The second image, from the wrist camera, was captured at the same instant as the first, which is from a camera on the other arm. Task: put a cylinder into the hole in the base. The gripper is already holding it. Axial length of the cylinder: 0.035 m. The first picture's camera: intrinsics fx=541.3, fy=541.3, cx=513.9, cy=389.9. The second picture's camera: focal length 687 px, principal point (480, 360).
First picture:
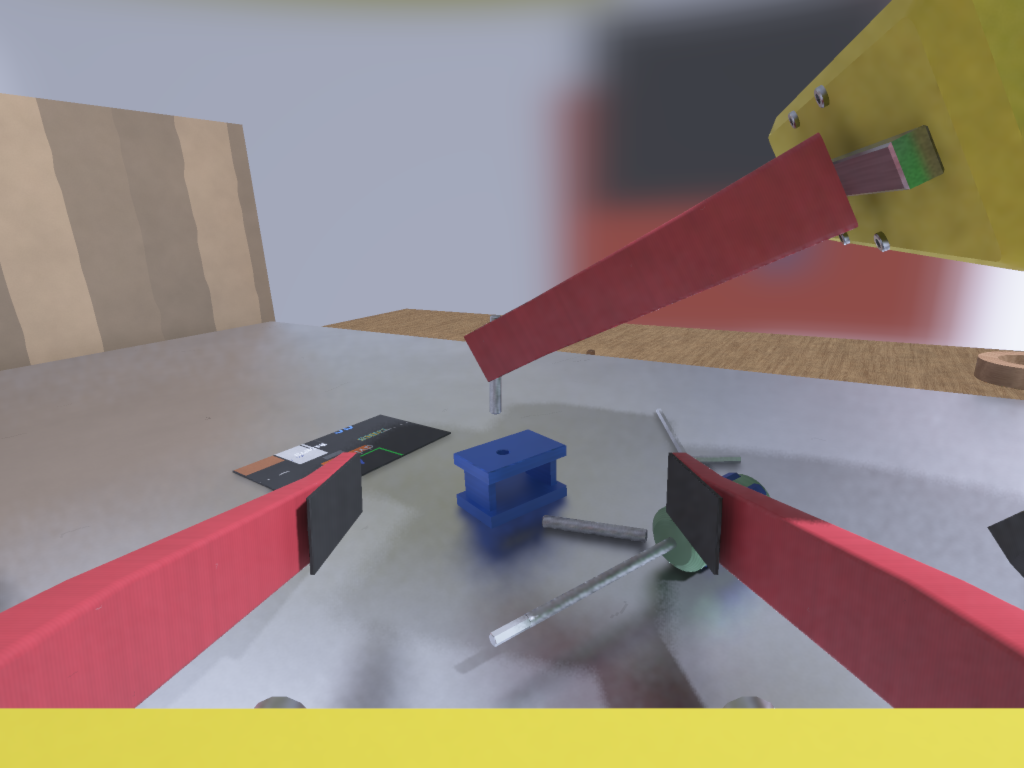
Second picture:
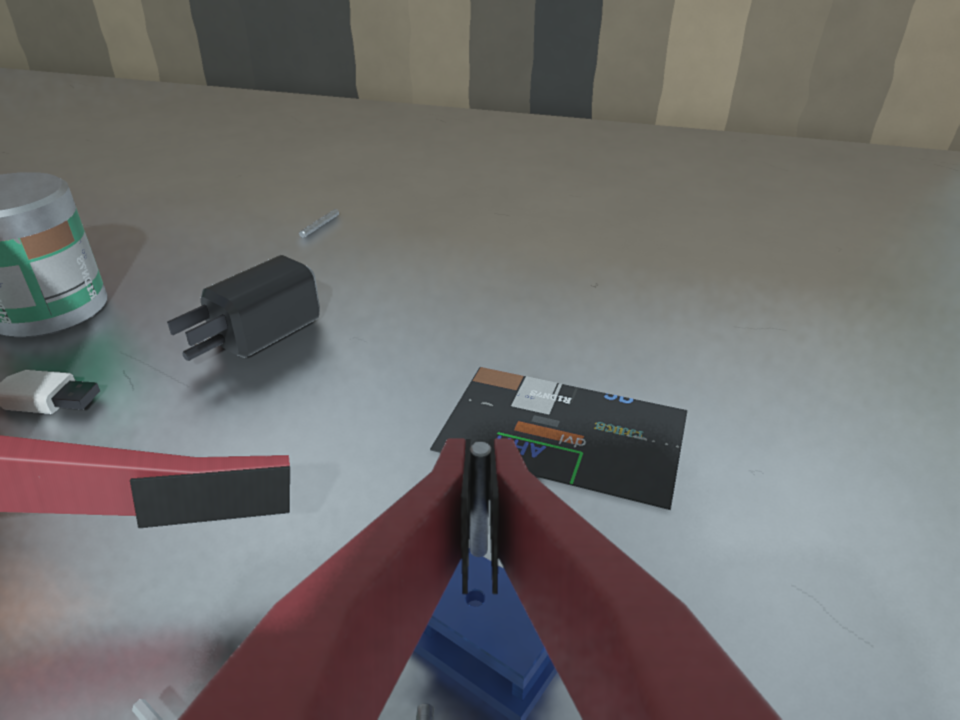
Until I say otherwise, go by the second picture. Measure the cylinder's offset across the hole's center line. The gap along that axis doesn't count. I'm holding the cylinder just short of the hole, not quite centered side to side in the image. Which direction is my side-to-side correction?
Leftward.

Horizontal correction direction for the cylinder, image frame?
left

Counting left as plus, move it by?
1.0 mm

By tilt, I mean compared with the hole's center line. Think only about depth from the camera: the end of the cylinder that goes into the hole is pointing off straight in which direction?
Away from the camera

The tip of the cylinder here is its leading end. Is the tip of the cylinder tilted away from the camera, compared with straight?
Yes

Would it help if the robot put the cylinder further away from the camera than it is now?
No

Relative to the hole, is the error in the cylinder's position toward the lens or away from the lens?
Away from the lens

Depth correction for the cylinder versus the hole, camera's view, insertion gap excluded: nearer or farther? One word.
nearer
